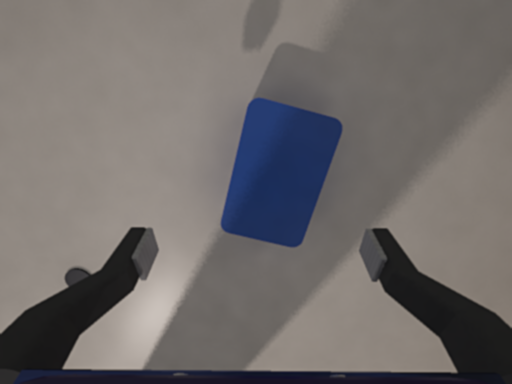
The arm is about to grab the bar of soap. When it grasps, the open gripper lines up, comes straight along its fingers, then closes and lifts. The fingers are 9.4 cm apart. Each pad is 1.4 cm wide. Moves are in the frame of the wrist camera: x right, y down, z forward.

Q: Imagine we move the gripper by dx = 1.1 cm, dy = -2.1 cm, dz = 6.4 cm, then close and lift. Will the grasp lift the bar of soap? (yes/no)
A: yes

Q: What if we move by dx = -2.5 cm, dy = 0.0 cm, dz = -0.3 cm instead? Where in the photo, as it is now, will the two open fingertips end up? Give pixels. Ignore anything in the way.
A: (97, 240) and (309, 241)

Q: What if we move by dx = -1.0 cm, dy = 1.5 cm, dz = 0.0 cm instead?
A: (133, 272) and (338, 273)
